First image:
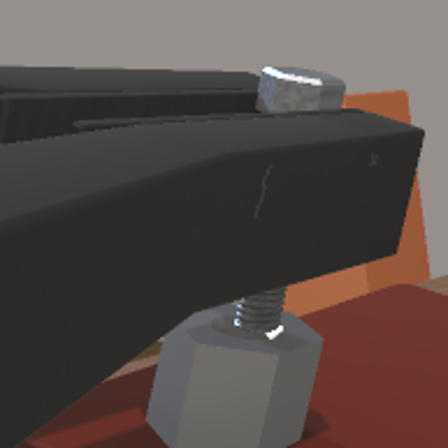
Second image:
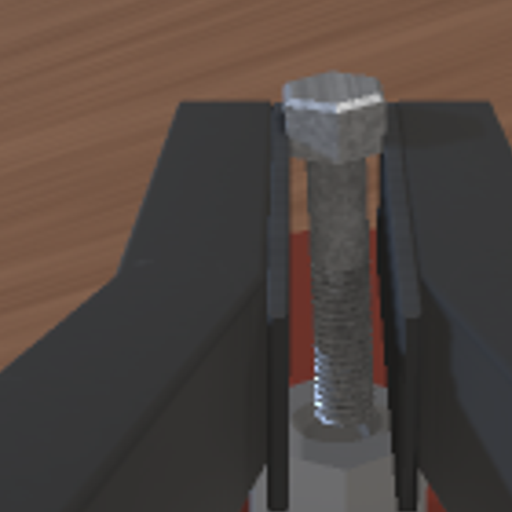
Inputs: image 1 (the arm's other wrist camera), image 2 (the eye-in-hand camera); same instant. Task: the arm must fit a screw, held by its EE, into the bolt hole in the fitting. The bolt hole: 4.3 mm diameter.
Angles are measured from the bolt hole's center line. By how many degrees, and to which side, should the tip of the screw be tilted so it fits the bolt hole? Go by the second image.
2° to the left

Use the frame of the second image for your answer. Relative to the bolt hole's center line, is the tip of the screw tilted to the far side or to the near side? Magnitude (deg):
0°

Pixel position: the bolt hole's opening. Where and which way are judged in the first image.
(247, 327)

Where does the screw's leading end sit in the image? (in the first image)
(256, 325)

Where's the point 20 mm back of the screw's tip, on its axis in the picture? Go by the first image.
(298, 109)

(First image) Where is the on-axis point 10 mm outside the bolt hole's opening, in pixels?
(271, 220)

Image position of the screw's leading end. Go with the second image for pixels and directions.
(345, 414)

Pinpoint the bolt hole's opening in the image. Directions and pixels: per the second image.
(336, 420)

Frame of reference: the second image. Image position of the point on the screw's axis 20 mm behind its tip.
(335, 136)

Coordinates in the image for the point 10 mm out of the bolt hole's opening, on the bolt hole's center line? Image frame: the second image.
(337, 285)

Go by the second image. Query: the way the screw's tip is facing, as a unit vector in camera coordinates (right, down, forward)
[0.04, 0.93, 0.37]

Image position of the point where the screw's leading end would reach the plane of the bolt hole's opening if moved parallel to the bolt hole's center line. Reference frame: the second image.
(345, 417)

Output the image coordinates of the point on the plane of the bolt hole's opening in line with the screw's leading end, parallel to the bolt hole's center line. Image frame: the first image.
(256, 328)
